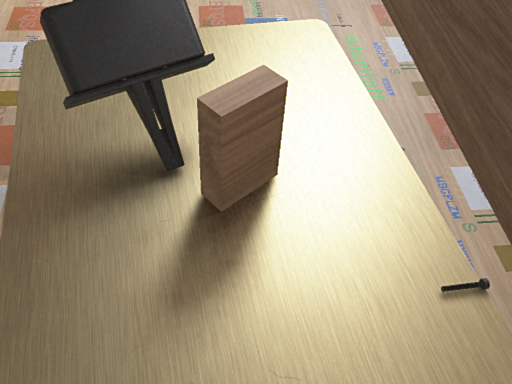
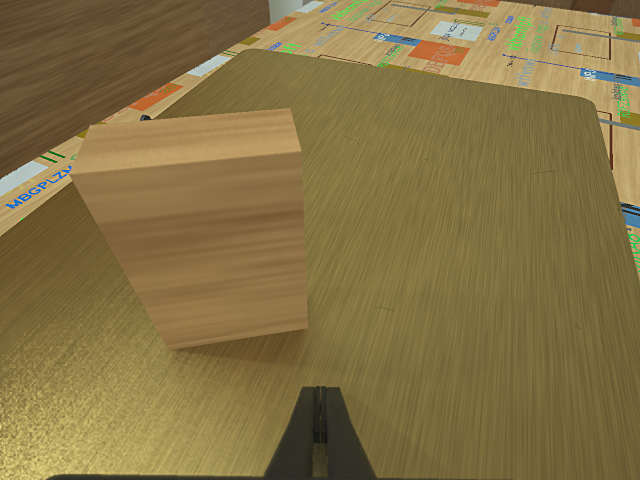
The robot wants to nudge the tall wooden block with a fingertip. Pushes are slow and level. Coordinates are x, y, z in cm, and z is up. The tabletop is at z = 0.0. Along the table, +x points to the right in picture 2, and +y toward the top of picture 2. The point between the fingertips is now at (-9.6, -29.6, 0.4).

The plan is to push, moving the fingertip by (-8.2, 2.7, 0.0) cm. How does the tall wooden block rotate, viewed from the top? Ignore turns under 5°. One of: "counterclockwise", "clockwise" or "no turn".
clockwise

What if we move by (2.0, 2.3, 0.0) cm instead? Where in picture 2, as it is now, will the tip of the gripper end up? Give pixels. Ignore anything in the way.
(366, 338)

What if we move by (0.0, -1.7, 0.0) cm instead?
(320, 437)

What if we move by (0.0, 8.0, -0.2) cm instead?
(320, 245)

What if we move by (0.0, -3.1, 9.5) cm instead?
(323, 339)

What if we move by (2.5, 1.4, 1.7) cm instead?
(386, 335)
